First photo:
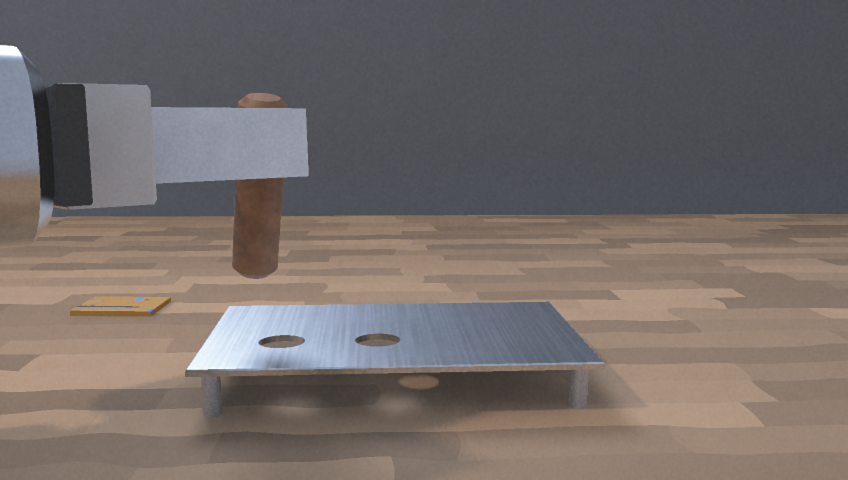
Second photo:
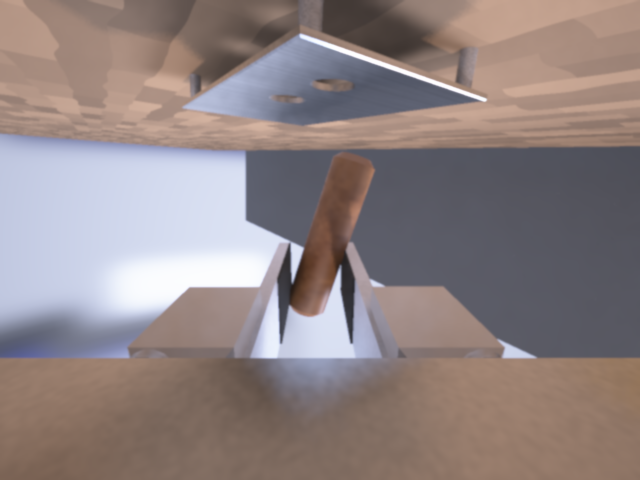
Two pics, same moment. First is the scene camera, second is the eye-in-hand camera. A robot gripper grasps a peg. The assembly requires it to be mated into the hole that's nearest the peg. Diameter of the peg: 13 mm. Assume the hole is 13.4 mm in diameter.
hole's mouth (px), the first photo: (281, 341)
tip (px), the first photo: (254, 272)
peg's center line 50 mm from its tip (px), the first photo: (263, 103)
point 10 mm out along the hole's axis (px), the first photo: (280, 307)
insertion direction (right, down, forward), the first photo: [0.00, 0.99, 0.16]
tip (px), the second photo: (356, 156)
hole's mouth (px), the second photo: (333, 85)
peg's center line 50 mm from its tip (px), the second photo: (305, 305)
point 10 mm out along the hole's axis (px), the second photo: (330, 122)
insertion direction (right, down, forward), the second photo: [0.06, -0.96, -0.26]
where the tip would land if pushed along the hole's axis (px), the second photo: (362, 83)
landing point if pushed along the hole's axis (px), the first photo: (256, 337)
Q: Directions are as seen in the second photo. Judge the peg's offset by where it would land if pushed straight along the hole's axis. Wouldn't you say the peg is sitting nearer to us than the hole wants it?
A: Yes
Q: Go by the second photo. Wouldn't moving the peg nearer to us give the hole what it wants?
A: No
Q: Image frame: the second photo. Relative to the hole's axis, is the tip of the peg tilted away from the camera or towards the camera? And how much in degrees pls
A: away, 3.9 degrees
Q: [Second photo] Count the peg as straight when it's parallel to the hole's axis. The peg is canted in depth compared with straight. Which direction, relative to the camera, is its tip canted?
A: Away from the camera
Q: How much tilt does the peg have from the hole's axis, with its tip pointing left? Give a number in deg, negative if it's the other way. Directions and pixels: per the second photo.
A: -14.3
